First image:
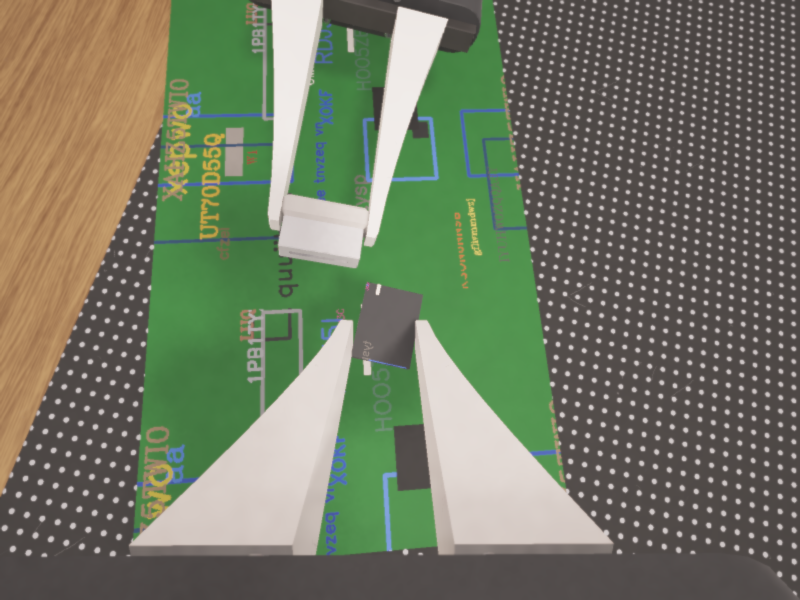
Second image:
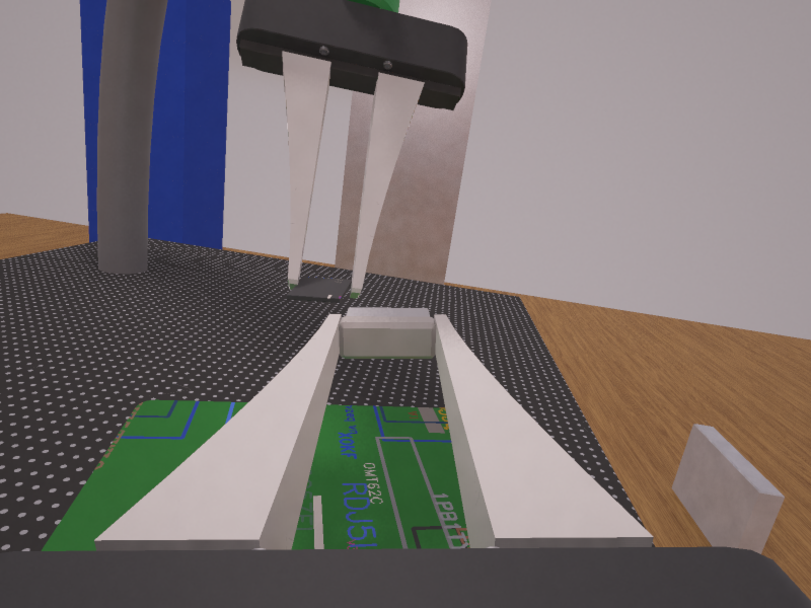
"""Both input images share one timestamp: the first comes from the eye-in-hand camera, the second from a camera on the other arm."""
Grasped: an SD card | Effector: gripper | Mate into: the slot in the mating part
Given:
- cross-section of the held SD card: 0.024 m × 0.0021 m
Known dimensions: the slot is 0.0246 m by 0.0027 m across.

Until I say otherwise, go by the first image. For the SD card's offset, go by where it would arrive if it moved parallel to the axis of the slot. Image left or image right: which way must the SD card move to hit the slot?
Image left

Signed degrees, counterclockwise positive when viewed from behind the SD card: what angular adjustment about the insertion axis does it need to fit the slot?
-2

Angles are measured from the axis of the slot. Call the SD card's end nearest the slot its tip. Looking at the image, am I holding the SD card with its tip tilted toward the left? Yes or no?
No

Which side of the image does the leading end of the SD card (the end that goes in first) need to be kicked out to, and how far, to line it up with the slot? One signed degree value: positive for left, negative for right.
5°

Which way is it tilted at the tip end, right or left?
right

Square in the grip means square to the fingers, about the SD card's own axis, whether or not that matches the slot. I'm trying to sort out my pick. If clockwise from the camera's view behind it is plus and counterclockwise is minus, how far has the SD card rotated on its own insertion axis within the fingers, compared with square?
8°
